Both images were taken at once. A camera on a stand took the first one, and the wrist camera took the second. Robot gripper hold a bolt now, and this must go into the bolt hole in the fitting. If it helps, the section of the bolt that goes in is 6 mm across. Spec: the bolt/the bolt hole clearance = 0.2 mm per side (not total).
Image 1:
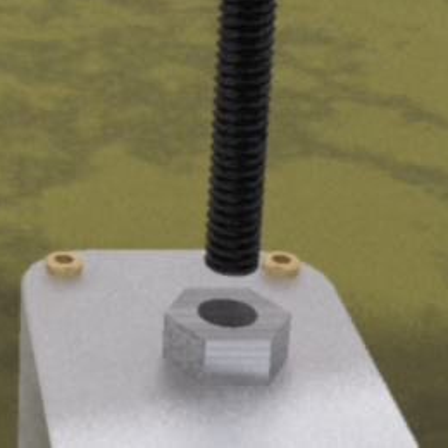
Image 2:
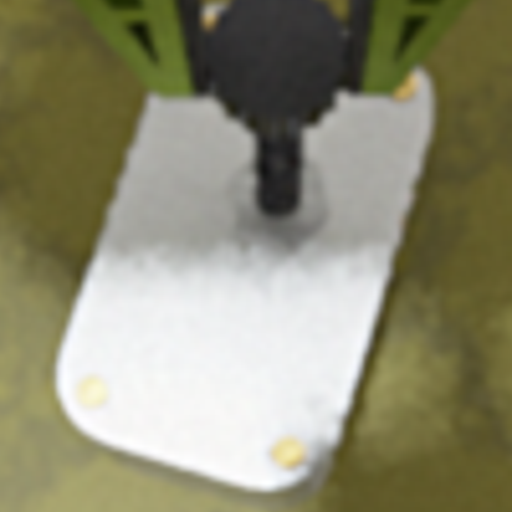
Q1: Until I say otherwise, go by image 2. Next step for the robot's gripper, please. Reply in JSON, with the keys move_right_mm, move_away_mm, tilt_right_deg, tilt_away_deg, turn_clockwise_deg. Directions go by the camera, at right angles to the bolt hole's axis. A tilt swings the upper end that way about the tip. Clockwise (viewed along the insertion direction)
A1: {"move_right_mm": -0.2, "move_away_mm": -0.1, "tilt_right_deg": 0, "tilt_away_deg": 0, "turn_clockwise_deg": 0}
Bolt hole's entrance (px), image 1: (227, 313)
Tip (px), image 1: (231, 265)
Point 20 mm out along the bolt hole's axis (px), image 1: (237, 147)
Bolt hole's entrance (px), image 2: (278, 194)
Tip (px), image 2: (279, 180)
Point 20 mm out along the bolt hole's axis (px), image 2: (277, 147)
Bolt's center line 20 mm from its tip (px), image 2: (278, 131)
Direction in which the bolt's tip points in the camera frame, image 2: [0.02, 0.23, 0.97]
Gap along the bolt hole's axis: 5.9 mm
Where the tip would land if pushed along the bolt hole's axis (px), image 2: (279, 193)
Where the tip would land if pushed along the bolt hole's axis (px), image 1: (228, 312)
